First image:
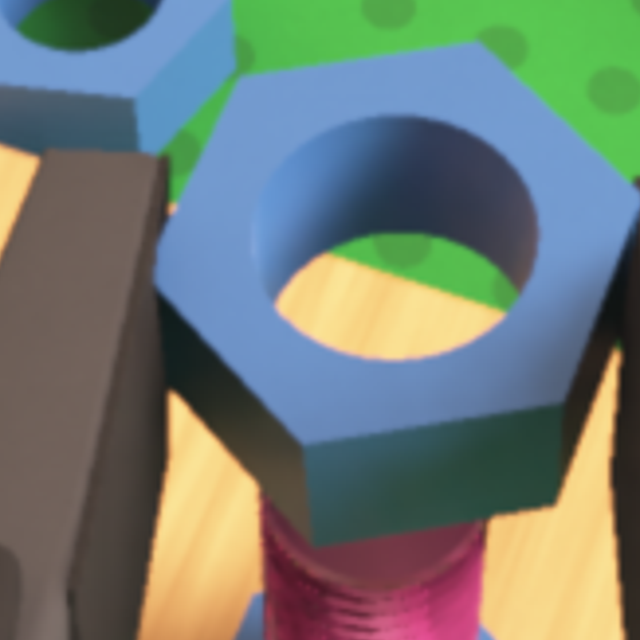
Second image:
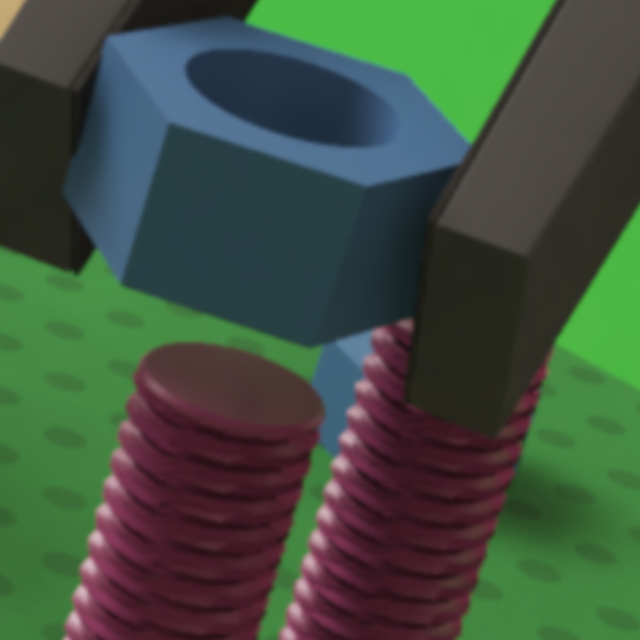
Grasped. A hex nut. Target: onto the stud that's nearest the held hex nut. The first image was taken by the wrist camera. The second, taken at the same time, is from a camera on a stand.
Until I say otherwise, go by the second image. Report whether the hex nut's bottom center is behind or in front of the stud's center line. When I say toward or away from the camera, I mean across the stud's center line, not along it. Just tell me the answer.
in front
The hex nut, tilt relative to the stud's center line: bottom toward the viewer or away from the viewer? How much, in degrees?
3° away
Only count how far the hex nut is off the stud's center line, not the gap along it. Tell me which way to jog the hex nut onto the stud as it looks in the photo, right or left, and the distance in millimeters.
Right, 2.0 millimeters
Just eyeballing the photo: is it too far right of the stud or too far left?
It's too far left.
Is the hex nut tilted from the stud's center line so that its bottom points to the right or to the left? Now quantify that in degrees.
2° left
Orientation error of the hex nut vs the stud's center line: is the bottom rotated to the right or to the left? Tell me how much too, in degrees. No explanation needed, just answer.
2° left
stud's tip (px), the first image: [375, 476]
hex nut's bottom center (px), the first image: [399, 347]
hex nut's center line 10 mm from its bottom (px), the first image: [396, 264]
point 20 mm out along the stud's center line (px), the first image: [380, 337]
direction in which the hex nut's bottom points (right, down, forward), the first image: [0.01, 0.57, 0.82]
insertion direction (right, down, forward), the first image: [-0.03, 0.54, 0.84]
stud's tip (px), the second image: [233, 382]
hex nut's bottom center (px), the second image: [242, 255]
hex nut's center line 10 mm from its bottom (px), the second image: [279, 139]
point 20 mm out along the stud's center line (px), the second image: [300, 151]
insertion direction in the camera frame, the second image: [-0.21, 0.89, 0.40]
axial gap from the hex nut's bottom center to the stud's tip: 11.7 mm
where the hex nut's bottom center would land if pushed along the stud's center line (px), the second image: [204, 390]
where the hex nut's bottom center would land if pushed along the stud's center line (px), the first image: [395, 427]
